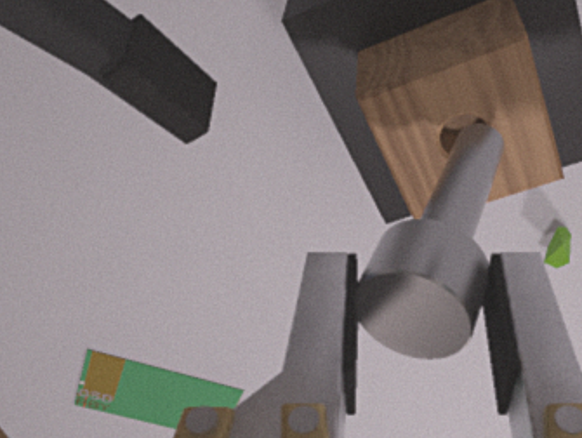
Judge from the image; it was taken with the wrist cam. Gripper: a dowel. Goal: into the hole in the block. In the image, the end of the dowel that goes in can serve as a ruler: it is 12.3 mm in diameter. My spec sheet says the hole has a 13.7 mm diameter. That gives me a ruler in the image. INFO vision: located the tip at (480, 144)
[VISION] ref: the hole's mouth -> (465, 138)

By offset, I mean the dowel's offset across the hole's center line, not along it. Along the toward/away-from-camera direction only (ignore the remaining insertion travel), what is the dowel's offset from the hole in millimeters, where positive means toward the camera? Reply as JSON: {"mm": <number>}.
{"mm": 3.8}
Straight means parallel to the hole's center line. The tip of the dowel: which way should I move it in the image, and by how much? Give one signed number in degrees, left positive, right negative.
18°
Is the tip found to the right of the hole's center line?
yes
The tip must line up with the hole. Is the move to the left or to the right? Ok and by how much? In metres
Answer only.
left, 0.0036 m
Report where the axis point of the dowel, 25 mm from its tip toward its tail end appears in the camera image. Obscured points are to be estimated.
(457, 202)
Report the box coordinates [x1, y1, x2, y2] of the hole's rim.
[439, 116, 490, 160]
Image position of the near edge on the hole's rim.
(460, 117)
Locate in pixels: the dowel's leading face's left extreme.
(457, 146)
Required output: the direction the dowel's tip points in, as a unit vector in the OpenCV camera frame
[0.32, -0.65, 0.69]
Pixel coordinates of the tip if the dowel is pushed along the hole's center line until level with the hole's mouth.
(475, 123)
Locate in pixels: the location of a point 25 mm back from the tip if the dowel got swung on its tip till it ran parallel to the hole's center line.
(493, 203)
